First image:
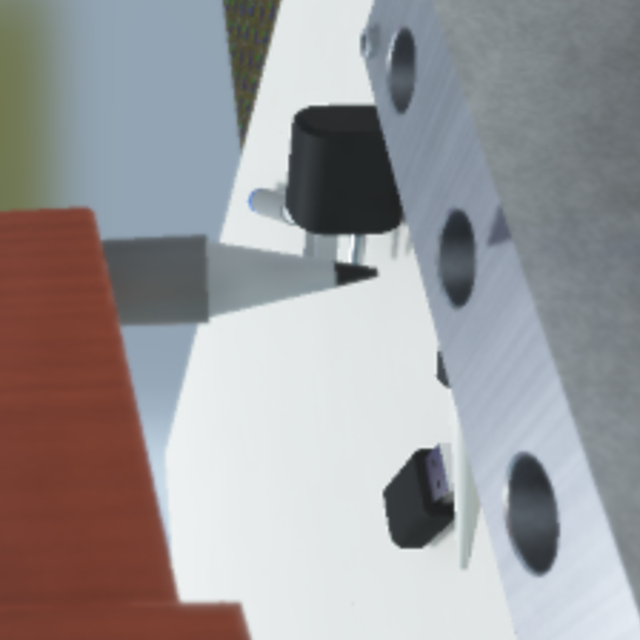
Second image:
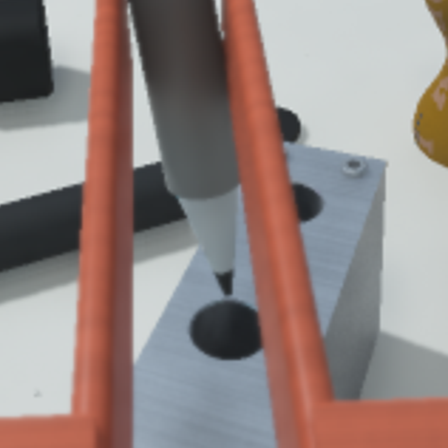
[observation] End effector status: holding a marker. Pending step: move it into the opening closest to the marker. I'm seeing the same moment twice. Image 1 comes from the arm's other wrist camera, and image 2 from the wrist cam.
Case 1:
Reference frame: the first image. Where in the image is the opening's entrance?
[455, 258]
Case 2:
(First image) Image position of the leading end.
[377, 272]
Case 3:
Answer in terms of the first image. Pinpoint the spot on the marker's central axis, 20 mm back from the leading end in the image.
[220, 278]
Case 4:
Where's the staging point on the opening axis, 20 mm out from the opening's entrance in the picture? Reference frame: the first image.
[300, 260]
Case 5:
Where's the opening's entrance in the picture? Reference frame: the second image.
[229, 328]
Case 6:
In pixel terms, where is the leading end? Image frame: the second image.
[228, 294]
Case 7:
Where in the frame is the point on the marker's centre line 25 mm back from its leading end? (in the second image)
[202, 159]
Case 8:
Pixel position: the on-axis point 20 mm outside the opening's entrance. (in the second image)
[225, 236]
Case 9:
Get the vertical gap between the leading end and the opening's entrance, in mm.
10.8 mm
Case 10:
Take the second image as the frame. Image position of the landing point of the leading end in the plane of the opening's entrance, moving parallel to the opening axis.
[230, 343]
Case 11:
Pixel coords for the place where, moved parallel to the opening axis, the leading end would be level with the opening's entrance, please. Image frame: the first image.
[463, 271]
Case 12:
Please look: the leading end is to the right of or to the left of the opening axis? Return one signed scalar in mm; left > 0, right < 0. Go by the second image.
0.0
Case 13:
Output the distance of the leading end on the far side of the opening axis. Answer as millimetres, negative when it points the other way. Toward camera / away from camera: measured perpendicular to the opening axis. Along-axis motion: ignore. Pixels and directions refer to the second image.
-3.3
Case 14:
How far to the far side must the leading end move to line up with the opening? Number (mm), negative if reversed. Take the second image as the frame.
3.3
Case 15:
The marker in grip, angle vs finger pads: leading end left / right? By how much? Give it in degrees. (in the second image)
Right, 6.4°
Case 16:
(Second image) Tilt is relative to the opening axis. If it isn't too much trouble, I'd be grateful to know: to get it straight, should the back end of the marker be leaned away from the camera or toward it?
Toward
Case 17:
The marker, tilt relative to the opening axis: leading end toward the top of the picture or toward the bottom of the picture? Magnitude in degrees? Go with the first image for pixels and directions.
Up, 1.8°
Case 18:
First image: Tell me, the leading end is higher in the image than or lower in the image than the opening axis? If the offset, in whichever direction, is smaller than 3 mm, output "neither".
neither
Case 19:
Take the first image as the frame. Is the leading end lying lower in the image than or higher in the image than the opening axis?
Lower
